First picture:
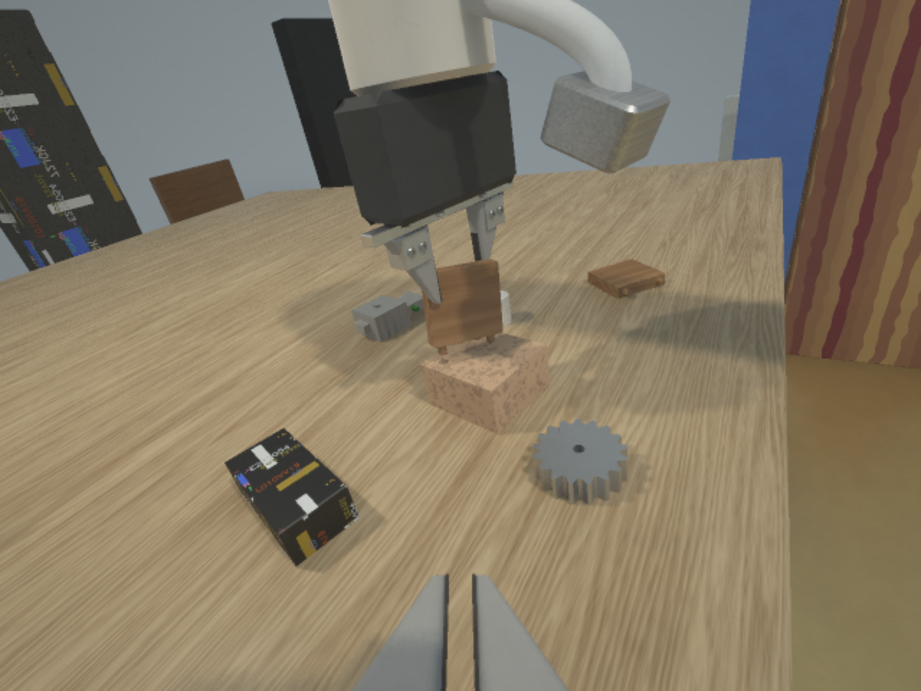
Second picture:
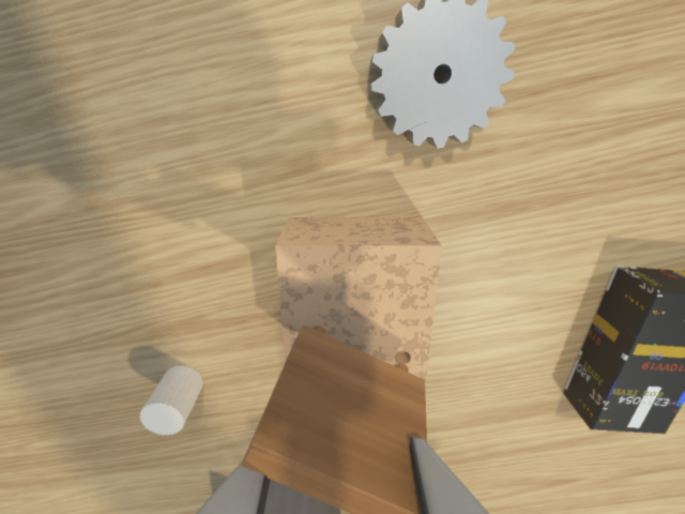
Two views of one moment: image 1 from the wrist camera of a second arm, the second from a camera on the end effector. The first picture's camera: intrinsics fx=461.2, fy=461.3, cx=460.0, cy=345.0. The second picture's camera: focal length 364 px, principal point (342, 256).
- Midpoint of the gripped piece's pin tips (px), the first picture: (467, 347)
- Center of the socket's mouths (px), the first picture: (460, 348)
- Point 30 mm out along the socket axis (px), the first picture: (452, 306)
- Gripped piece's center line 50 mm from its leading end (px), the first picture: (459, 267)
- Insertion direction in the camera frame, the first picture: [0.16, 0.86, 0.49]
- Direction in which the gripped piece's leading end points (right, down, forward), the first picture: [0.10, 0.94, 0.34]
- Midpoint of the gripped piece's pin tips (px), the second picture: (360, 349)
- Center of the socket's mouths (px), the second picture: (358, 358)
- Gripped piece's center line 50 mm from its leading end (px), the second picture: (334, 489)
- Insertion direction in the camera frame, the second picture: [0.00, -0.40, 0.92]
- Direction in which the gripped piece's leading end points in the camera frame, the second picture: [0.17, -0.45, 0.87]
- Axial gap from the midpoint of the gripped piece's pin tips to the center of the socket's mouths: 3 mm
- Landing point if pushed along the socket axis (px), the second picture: (360, 344)
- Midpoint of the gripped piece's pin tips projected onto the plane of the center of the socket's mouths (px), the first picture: (468, 351)

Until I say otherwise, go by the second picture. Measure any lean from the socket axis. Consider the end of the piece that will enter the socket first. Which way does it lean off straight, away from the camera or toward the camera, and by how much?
Toward the camera, 3°

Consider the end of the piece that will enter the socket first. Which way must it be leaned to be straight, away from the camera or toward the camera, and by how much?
Away from the camera, 3°

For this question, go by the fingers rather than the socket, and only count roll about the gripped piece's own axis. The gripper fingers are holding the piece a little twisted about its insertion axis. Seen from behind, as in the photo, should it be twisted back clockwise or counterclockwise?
Counterclockwise

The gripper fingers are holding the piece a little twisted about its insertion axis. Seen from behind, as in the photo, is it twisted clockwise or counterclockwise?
Clockwise

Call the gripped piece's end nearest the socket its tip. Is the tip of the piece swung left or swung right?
It's swung right.

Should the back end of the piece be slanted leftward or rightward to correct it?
It should be slanted rightward.

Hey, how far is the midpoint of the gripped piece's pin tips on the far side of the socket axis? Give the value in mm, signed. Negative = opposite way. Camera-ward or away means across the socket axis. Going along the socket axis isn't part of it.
-6

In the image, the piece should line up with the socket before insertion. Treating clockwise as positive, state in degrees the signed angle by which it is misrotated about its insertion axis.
+24°

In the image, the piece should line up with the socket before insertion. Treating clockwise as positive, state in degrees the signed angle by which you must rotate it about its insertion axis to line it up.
-24°

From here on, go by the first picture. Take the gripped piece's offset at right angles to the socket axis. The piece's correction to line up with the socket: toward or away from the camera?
Away
